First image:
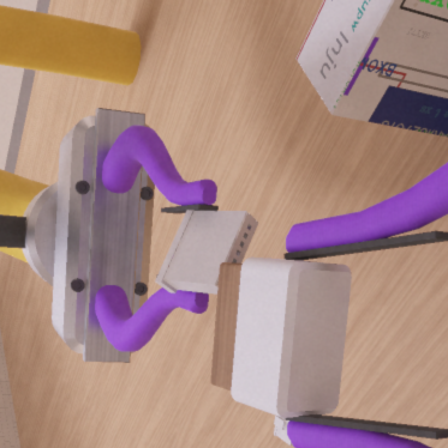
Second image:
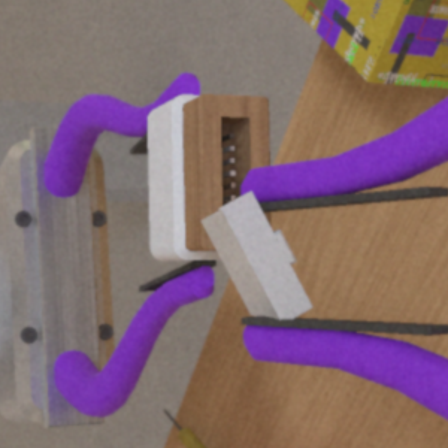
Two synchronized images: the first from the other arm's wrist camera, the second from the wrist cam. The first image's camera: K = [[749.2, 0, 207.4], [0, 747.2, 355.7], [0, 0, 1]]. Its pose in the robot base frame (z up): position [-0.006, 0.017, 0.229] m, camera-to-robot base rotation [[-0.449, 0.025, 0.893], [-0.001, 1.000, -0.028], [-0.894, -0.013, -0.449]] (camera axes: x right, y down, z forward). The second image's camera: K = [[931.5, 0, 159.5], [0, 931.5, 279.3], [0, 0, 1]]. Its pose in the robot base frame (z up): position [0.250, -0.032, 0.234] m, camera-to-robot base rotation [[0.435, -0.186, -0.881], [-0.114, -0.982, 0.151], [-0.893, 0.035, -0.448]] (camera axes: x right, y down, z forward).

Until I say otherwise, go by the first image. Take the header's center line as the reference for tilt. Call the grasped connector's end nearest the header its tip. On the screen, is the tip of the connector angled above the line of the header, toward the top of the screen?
Yes
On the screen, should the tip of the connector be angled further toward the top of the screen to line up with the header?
No
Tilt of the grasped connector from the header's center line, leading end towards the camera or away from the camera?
Away
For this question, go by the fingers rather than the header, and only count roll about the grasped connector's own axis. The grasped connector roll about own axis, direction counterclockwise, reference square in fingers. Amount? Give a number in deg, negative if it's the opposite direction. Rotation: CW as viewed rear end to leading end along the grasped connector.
27
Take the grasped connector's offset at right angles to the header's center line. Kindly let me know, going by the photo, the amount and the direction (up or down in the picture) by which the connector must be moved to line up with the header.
Down, 14.2 mm
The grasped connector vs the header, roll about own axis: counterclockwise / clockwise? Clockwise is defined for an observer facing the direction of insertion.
Counterclockwise
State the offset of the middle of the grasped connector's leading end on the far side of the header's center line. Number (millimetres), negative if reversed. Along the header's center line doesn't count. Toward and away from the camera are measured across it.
-1.9
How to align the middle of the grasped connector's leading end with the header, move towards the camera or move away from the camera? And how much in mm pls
Away, 1.9 mm
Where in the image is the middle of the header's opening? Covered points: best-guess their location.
(238, 324)
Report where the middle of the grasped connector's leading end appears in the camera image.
(238, 253)
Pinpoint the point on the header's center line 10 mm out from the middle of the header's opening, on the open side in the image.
(210, 318)
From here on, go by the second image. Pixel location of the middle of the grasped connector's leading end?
(237, 261)
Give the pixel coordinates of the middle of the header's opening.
(236, 172)
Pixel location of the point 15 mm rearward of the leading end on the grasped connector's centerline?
(262, 258)
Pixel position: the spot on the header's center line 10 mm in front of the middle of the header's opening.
(262, 165)
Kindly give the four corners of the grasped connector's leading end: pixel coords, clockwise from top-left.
(200, 220), (224, 207), (274, 301), (250, 315)
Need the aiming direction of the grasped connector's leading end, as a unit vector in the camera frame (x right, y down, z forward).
[-0.15, 0.01, 0.99]
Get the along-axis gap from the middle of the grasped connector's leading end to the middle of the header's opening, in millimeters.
1.2 mm
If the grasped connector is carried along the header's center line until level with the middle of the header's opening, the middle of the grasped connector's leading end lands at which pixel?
(234, 261)
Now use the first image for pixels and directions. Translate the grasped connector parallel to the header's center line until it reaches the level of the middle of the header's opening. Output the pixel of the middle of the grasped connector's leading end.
(241, 253)
